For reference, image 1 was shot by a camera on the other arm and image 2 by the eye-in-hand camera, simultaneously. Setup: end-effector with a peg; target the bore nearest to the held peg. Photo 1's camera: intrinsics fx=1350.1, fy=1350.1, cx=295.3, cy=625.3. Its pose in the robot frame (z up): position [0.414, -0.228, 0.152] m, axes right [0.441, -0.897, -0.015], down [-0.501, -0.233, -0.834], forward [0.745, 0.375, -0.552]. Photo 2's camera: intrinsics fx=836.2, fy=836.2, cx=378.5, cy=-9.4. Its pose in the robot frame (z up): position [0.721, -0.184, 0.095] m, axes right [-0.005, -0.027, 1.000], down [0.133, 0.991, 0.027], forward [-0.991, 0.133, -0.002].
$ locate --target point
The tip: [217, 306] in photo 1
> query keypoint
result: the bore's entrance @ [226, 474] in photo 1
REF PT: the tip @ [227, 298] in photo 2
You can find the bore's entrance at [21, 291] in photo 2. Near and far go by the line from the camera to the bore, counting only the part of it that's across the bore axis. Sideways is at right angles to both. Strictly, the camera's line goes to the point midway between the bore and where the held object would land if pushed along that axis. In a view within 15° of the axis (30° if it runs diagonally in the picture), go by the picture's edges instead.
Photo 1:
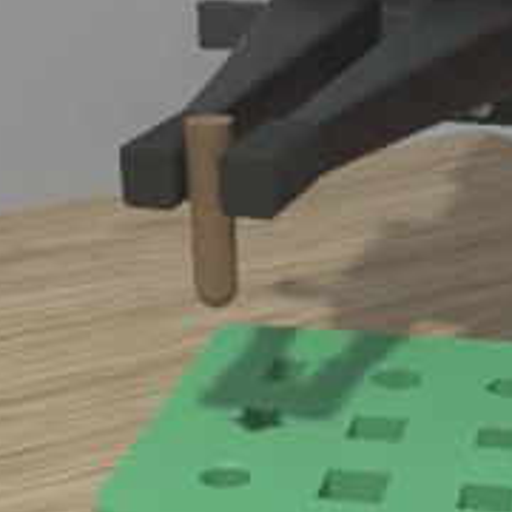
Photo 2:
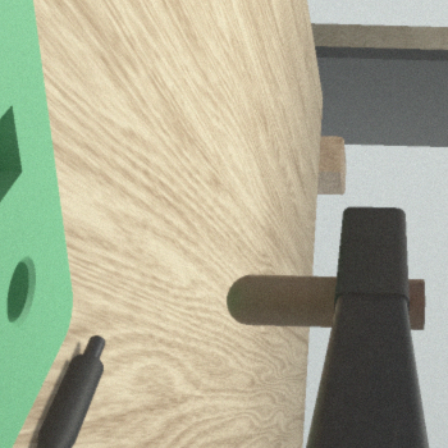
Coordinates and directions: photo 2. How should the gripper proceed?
It's lined up and straight, so guide it straight in.
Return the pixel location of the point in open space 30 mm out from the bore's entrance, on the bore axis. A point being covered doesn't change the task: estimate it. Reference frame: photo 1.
[218, 313]
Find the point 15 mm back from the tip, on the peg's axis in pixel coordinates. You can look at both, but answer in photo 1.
[213, 216]
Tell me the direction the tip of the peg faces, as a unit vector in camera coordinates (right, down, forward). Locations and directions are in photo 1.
[0.02, 0.83, 0.55]
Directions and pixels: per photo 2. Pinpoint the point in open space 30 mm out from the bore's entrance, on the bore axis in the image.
[219, 297]
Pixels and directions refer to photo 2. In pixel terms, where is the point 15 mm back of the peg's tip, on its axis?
[326, 301]
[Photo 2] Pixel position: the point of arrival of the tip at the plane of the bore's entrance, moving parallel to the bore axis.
[21, 293]
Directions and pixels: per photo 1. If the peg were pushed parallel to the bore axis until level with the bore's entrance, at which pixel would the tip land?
[225, 474]
